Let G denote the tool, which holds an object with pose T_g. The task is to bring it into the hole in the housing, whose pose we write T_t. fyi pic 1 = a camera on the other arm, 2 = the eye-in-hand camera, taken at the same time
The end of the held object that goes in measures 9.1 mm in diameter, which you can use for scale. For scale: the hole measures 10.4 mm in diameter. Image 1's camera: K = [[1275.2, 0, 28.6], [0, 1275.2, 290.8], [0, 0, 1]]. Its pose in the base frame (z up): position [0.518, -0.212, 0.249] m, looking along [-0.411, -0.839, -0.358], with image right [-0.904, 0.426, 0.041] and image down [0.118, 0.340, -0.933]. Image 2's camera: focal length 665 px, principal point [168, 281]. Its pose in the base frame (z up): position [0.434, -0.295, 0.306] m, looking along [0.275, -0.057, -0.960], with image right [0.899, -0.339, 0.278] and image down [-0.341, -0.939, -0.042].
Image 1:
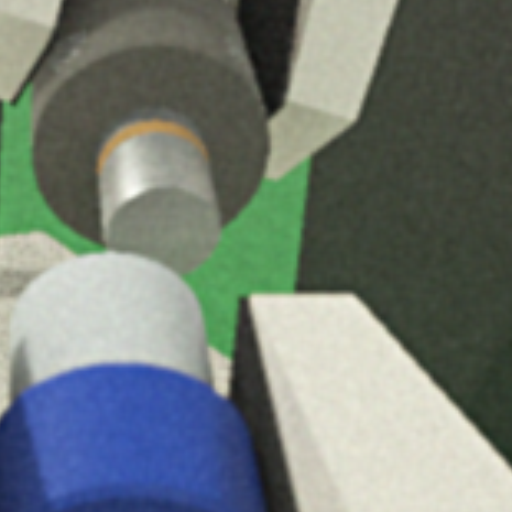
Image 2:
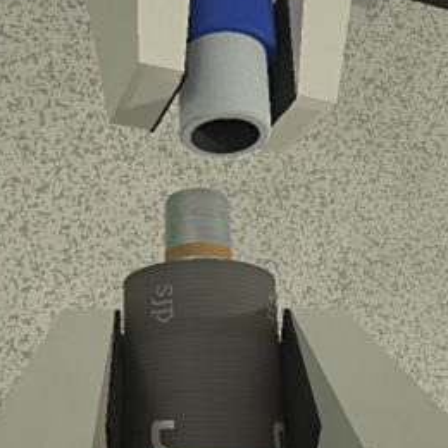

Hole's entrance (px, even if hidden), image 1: [106, 329]
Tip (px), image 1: [163, 234]
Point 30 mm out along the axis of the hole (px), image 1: [89, 123]
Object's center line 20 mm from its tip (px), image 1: [143, 111]
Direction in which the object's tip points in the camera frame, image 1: [0.00, 0.59, -0.81]
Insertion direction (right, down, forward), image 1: [0.00, 0.59, -0.81]
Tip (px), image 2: [196, 201]
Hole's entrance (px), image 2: [225, 136]
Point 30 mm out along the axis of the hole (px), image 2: [232, 334]
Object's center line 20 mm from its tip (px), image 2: [200, 341]
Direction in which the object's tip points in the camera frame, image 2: [-0.01, -0.95, 0.31]
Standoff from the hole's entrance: 11.4 mm
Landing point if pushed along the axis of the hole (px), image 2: [194, 129]
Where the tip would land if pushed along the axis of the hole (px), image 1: [176, 324]
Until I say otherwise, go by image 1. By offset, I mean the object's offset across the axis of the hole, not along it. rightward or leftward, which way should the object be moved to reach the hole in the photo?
leftward
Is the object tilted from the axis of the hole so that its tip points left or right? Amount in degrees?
0°
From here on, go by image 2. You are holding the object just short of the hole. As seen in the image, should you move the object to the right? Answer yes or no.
Yes
